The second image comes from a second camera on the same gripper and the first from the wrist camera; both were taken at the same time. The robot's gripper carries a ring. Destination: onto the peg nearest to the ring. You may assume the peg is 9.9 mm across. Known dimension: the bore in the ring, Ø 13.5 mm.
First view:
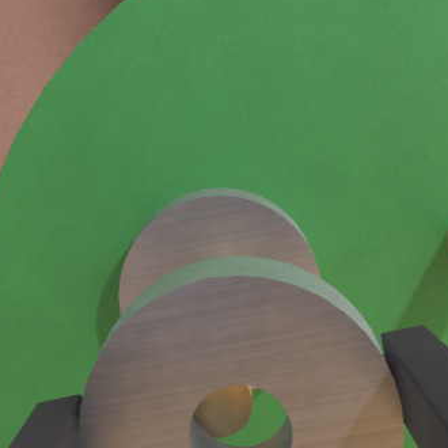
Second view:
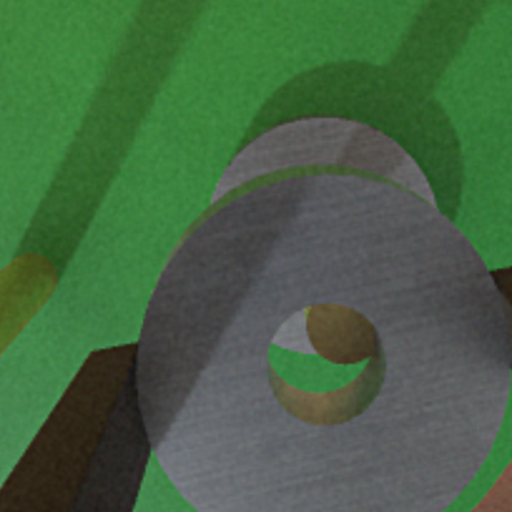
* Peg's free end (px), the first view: (218, 404)
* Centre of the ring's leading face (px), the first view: (241, 401)
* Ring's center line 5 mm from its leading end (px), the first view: (241, 418)
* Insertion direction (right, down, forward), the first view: [0.00, -0.07, 1.00]
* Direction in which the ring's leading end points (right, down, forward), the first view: [0.03, -0.08, 1.00]
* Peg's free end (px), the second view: (346, 324)
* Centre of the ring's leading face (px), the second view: (319, 336)
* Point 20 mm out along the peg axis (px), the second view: (362, 388)
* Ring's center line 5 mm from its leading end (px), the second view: (323, 350)
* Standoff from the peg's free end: 1.2 mm
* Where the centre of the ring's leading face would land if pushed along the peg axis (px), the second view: (319, 333)
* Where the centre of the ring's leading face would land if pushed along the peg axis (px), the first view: (241, 397)
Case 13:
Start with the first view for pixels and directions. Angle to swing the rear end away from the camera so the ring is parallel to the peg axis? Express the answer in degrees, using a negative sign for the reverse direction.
-0.5
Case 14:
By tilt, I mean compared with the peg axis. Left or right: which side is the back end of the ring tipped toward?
Left
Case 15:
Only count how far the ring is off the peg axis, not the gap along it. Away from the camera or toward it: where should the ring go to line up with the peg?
Away from it
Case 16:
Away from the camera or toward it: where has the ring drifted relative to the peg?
Toward it
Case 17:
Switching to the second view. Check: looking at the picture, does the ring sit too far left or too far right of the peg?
Too far left
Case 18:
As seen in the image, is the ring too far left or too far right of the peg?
Too far left
